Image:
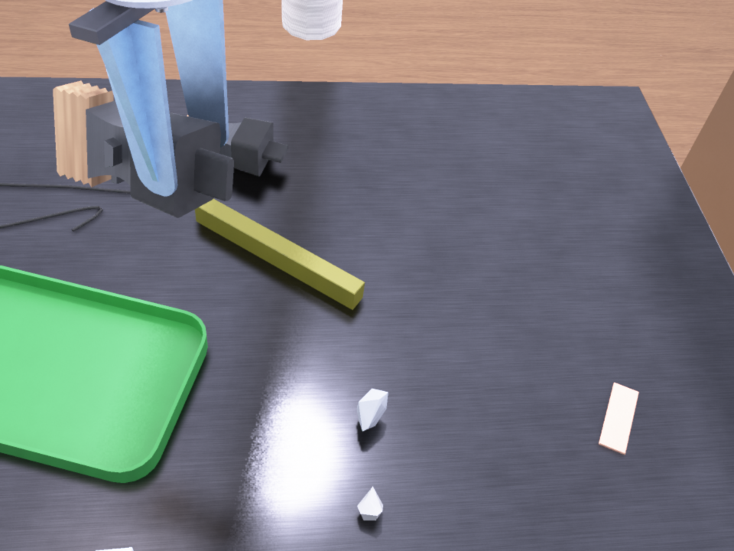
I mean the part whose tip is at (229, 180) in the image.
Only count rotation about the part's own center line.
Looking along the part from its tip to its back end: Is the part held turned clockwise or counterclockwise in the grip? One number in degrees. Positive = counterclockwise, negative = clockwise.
-17

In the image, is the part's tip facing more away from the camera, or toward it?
Toward

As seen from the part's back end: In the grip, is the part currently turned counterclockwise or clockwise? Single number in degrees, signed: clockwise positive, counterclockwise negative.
-17
